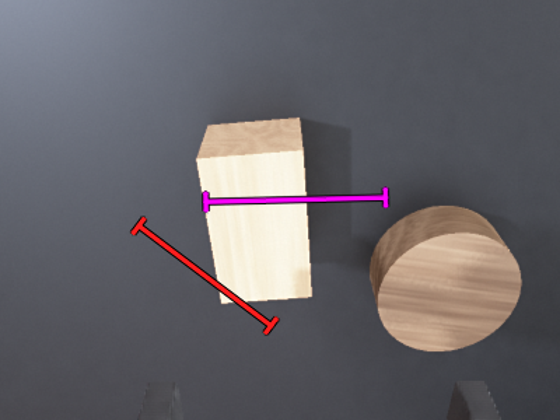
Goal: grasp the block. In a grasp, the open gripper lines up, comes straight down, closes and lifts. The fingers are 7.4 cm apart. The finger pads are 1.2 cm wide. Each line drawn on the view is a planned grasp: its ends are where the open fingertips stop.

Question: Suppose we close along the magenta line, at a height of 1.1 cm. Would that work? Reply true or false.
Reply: true
